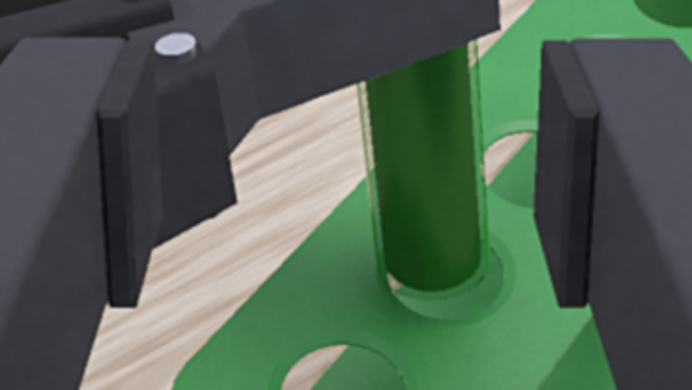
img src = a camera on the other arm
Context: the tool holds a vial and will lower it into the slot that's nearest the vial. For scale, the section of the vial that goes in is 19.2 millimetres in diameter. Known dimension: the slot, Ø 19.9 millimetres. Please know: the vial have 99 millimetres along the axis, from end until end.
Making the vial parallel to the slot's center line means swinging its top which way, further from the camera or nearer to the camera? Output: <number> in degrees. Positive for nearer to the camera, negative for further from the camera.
9

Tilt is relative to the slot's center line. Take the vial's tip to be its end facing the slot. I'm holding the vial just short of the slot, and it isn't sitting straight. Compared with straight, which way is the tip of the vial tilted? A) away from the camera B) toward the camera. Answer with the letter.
B

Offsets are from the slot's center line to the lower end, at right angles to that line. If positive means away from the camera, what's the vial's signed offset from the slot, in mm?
-1.3 mm

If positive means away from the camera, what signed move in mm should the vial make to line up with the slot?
+1.3 mm

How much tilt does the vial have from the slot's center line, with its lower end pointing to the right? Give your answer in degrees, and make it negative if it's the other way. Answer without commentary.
6

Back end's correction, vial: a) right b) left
a

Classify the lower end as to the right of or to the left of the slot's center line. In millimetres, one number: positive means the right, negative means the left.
-2.1

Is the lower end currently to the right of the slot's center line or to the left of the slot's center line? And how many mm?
2.1 mm left

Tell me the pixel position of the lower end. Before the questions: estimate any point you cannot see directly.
x=433, y=265

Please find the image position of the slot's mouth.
x=446, y=270

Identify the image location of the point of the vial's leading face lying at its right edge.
x=484, y=265

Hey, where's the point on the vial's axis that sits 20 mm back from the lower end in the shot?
x=425, y=171

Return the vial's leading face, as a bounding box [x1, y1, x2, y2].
[382, 233, 484, 300]

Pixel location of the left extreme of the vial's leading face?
x=382, y=266

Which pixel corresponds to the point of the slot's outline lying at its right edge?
x=504, y=273

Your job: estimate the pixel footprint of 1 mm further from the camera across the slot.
4.6

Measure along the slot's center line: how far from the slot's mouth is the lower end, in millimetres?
2.4 mm

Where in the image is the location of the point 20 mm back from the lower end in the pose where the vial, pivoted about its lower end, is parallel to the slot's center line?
x=437, y=185

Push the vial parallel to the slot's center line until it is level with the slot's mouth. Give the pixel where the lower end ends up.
x=433, y=275
